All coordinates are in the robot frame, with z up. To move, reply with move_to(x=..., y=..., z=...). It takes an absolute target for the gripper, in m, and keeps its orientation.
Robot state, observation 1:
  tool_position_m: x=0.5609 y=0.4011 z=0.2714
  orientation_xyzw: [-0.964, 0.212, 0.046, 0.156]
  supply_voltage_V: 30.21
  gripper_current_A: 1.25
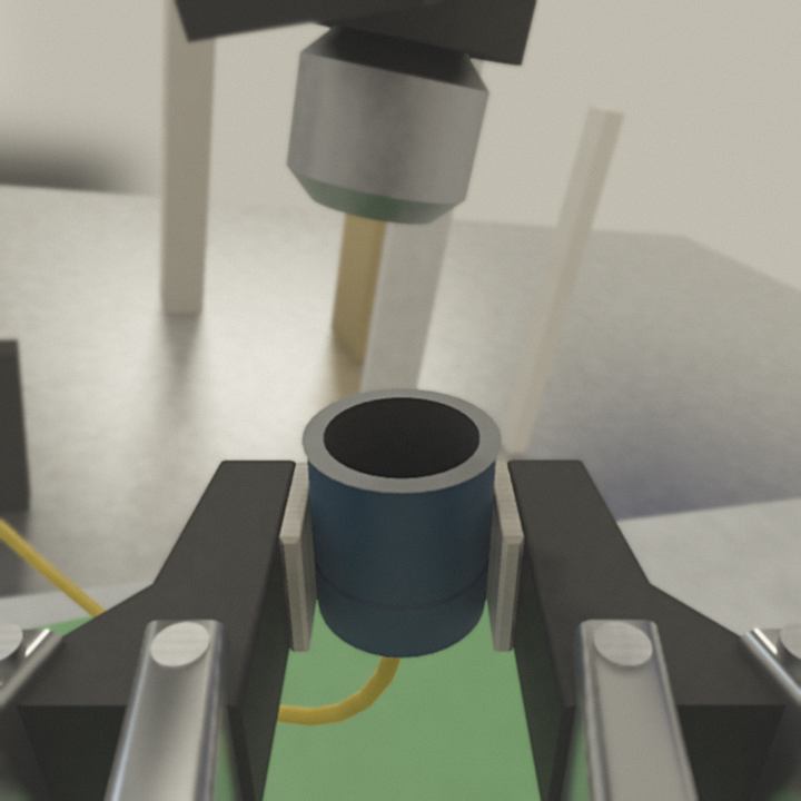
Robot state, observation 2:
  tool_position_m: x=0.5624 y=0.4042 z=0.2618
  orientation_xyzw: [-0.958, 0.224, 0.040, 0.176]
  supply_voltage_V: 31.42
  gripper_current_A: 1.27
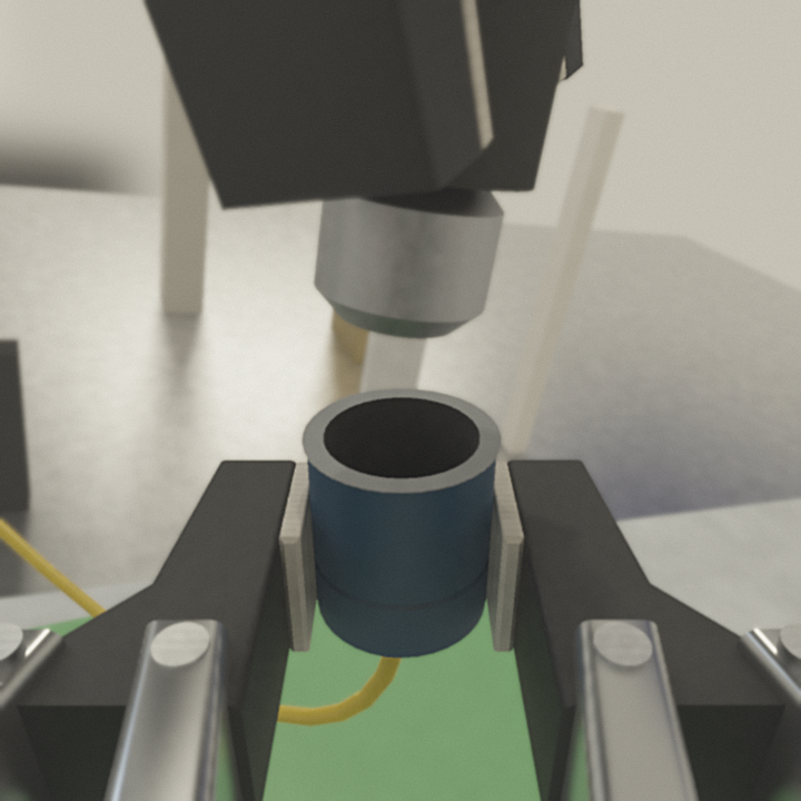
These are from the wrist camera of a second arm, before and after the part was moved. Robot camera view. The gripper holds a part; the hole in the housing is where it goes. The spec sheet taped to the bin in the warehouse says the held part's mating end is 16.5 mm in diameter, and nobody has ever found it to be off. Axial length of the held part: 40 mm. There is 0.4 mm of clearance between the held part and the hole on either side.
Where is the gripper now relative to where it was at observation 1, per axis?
x=0.0015 y=0.0031 z=-0.0096
